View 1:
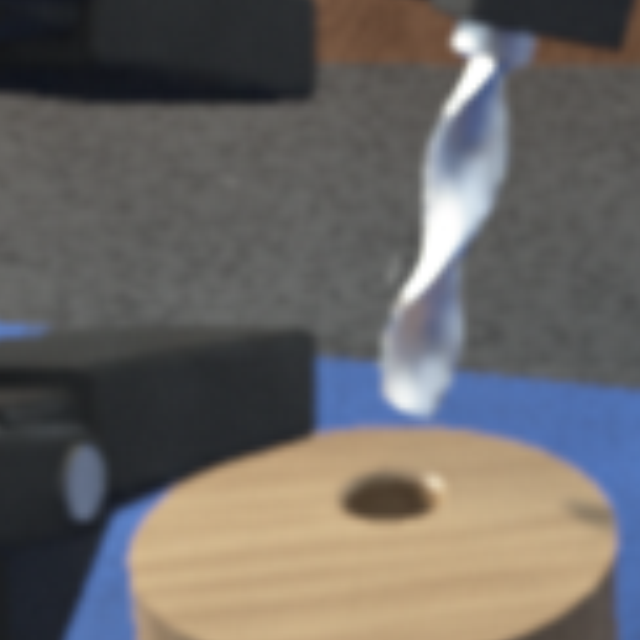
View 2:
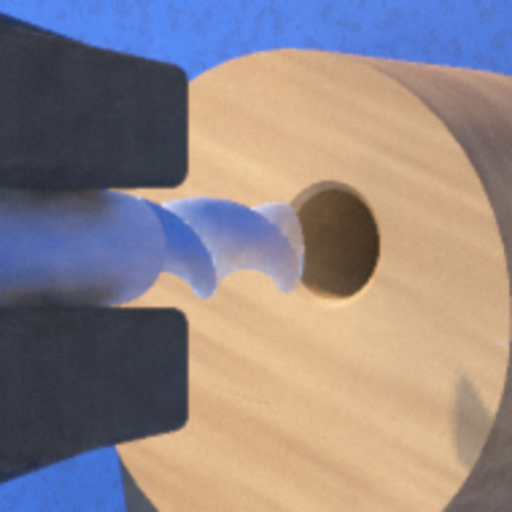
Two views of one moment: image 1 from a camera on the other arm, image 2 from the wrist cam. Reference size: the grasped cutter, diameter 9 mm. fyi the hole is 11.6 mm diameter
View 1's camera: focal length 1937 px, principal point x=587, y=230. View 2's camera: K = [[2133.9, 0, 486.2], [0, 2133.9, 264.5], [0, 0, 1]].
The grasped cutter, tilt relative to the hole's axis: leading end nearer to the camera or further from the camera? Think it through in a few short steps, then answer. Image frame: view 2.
If it were straight, the grasped cutter would be seen about 36° from end-on
It's seen about 19° from end-on
Its back end leans 36 - 19 = 17° nearer to the camera, so its leading end points further from the camera
Final answer: Further

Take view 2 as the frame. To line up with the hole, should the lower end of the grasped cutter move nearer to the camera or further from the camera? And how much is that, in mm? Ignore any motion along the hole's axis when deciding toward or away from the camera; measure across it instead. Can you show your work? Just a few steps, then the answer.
View 2: leading end at x=284, y=247, hole at x=329, y=244
View 1: leading end at x=408, y=403, hole at x=391, y=494
Let g be the gap along the axis, d the offset away from view 2's camera, and s the offset downward in view 2
s ≈ 0.3 mm
In view 2 it looks 4.4 mm out along the axis: 0.58 g + 0.82 d = 4.4
In view 1 it looks 10.6 mm out along the axis: 0.88 g - 0.22 d - 0.41 s = 10.6
Solving: g = 11.5 mm, d = -2.8 mm
Final answer: 2.8 mm further

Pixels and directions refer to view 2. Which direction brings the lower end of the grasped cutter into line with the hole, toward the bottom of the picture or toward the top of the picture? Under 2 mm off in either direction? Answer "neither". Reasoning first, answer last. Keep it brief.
Leading end at x=284, y=247, hole at x=329, y=244
Gap along the axis ≈ 11.4 mm
Pushed straight in, it lands at x=350, y=247
Its miss has a component of 2.6 px toward the bottom of the picture
Scale that way ≈ 9.69 px/mm
Offset = 2.6 / 9.69 = 0.3 mm
Final answer: neither
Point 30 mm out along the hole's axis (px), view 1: x=380, y=259
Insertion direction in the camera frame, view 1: [0.01, 0.94, 0.35]
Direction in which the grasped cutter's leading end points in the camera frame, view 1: [-0.24, 0.96, 0.16]
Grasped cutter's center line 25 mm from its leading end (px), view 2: x=192, y=248
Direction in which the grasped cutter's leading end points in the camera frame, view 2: [0.23, -0.01, 0.97]
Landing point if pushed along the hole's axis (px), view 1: x=411, y=489
